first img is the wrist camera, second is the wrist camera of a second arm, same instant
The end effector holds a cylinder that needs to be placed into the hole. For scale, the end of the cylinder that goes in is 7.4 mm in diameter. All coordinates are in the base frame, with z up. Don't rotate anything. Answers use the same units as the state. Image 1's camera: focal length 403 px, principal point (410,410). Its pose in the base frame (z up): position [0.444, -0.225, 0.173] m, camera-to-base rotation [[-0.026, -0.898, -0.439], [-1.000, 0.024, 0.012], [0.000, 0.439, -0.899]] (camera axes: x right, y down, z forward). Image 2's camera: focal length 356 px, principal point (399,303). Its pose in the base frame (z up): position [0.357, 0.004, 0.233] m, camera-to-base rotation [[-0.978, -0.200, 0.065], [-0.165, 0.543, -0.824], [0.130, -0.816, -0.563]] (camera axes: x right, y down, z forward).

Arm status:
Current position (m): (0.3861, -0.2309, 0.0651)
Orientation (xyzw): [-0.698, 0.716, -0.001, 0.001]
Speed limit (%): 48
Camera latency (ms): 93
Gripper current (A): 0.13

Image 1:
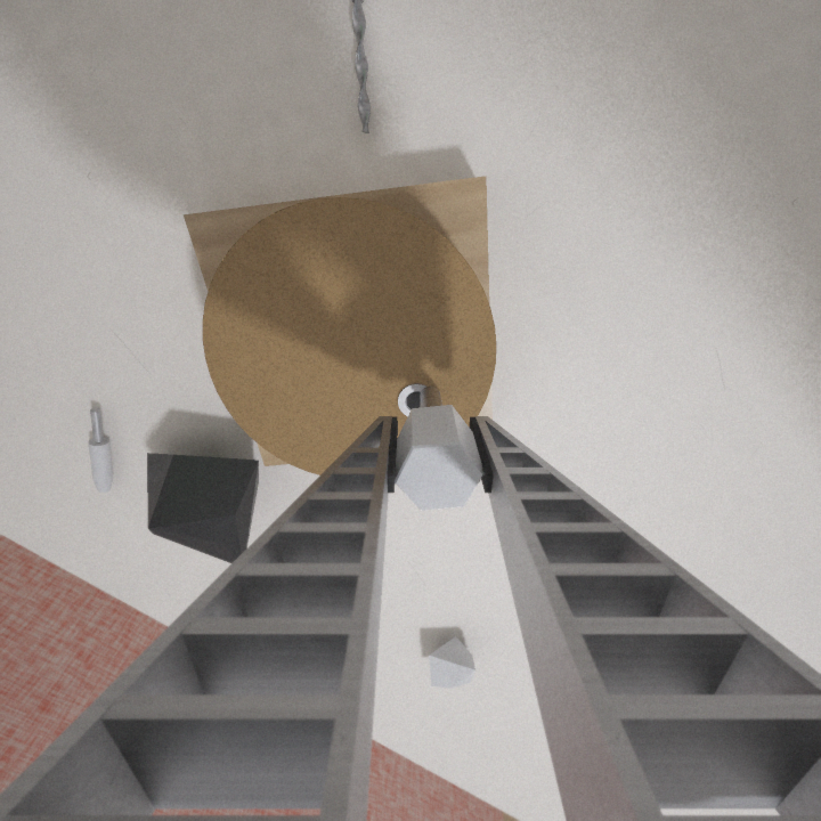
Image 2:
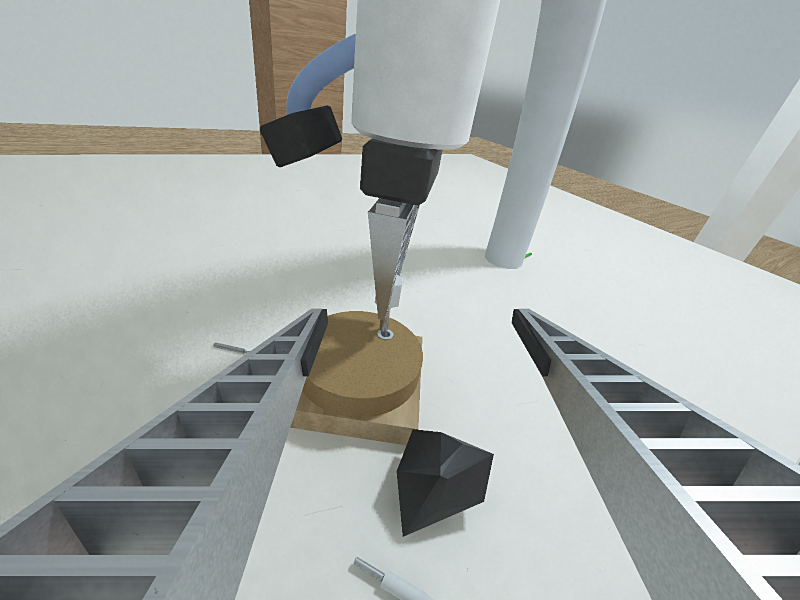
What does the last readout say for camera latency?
93 ms
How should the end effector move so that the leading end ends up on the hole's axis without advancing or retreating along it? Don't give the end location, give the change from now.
(-0.0028, 0.0048, 0.0000)
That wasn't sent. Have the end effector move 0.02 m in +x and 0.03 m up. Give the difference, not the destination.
(0.0200, 0.0000, 0.0300)
